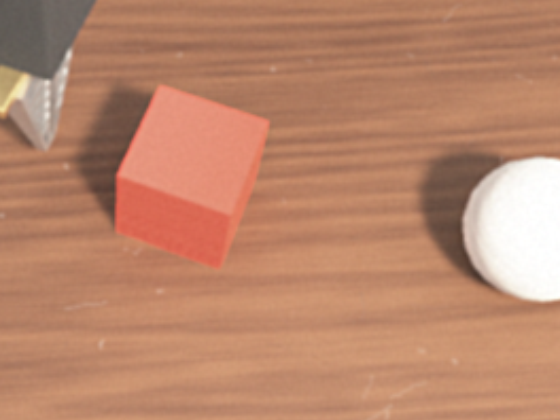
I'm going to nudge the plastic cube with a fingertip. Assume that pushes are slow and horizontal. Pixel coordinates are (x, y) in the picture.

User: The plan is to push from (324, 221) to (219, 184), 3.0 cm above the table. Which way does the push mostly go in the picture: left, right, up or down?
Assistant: left

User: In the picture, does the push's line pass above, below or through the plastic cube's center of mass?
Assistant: Through it

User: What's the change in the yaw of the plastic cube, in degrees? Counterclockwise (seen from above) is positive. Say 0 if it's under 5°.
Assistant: 0
